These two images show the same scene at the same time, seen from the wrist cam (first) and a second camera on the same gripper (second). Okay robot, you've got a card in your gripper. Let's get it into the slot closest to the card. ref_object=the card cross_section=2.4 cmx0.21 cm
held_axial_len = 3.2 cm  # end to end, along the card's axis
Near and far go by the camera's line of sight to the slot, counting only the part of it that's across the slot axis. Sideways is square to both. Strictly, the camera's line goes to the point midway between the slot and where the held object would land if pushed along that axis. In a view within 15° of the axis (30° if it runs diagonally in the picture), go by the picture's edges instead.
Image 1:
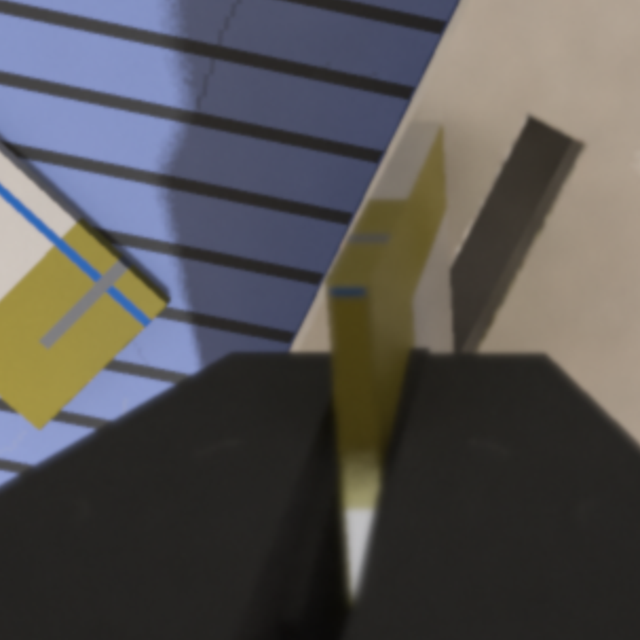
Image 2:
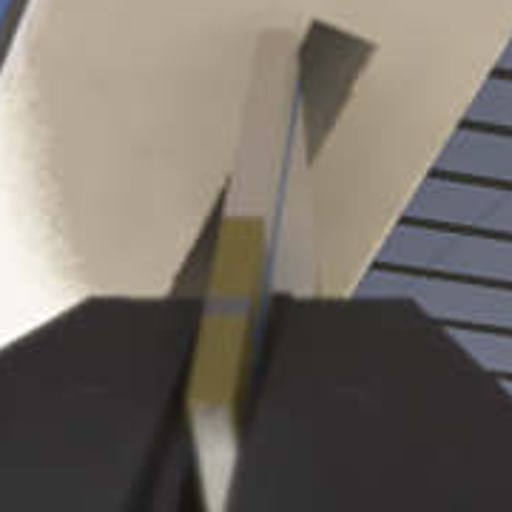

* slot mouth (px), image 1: (468, 299)
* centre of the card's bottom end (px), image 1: (435, 299)
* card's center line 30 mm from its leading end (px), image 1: (369, 494)
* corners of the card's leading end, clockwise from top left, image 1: (410, 120), (443, 120), (459, 463), (428, 463)
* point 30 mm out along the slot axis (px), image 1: (405, 490)
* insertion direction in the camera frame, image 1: [0.00, -0.39, 0.92]
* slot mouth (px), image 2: (260, 187)
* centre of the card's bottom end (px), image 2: (294, 190)
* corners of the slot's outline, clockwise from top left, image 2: (313, 20), (375, 47), (214, 331), (158, 311)
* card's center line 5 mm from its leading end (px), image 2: (286, 239)
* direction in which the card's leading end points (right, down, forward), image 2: [-0.01, -0.68, 0.73]
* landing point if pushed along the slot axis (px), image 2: (294, 188)
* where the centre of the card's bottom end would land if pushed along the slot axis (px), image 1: (436, 298)
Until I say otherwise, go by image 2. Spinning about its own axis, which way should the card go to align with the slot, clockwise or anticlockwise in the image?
It should go clockwise.
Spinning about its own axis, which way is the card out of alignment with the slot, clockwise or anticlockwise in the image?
It's out anticlockwise.
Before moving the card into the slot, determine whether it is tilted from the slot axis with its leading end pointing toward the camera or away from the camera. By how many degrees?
0°
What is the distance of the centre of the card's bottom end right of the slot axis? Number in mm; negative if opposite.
2
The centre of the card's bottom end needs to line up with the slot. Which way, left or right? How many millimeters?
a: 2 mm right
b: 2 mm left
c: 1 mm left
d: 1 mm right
b
